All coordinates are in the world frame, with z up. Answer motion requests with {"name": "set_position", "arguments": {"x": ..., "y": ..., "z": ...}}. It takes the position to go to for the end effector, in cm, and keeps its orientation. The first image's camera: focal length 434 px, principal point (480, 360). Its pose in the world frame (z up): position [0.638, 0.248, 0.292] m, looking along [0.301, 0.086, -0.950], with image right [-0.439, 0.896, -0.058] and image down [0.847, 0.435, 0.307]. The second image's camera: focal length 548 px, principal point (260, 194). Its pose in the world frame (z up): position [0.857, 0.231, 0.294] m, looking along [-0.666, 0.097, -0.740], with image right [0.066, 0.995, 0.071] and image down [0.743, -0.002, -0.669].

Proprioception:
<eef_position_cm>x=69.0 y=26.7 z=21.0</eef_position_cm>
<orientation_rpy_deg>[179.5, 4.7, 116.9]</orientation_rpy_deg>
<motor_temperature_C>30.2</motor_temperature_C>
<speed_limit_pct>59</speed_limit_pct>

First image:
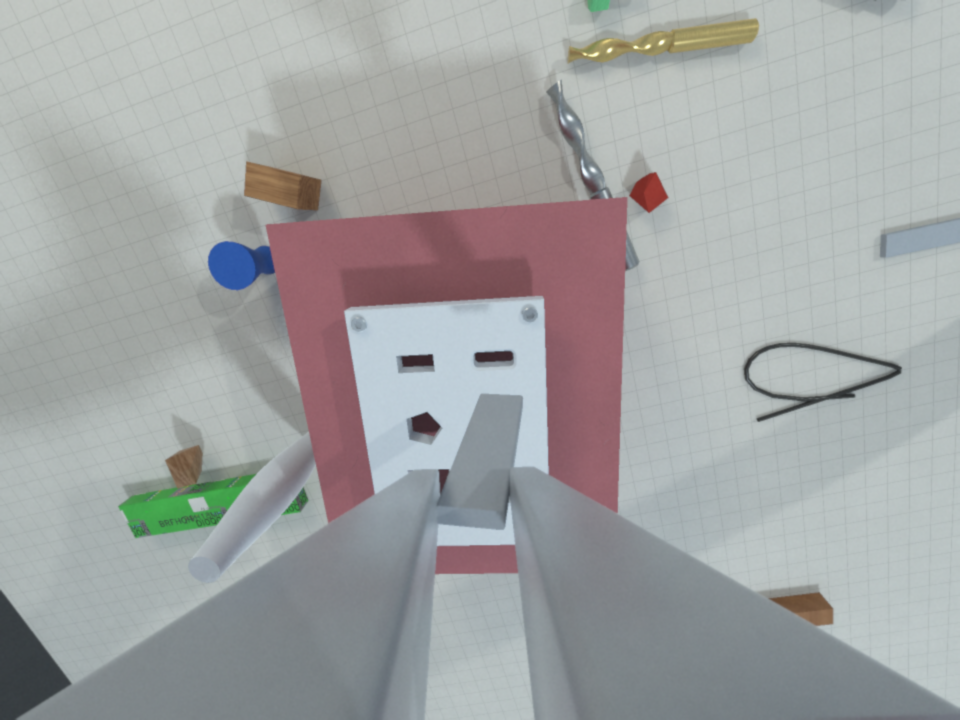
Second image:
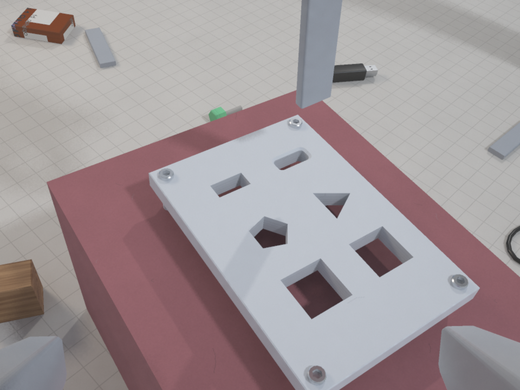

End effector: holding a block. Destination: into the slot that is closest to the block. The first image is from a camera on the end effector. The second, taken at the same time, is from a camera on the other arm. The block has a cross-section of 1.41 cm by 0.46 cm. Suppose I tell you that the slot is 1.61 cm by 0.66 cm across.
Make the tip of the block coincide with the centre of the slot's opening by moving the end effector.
{"name": "set_position", "arguments": {"x": 68.9, "y": 26.2, "z": 17.7}}
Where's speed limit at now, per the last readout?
59%
